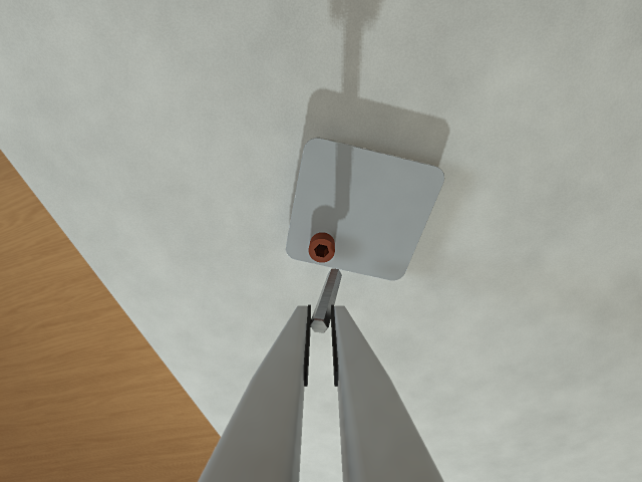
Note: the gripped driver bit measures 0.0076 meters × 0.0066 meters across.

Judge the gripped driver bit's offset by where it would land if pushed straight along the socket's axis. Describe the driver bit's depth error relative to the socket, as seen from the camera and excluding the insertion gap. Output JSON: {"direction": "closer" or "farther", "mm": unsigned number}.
{"direction": "farther", "mm": 10.0}

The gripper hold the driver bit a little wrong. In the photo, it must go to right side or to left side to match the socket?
Left side

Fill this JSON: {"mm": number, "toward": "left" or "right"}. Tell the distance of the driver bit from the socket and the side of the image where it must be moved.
{"mm": 7.8, "toward": "left"}

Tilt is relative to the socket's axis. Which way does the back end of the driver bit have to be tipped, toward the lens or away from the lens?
Away from the lens

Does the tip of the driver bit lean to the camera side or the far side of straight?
It leans to the far side, by 2°.

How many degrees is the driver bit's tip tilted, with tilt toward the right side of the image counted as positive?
9°

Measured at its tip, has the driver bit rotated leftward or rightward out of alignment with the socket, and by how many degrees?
Rightward, 9°

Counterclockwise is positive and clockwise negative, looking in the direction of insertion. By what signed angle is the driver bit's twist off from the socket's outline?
+13°

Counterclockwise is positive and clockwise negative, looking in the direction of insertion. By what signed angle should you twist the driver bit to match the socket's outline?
-13°
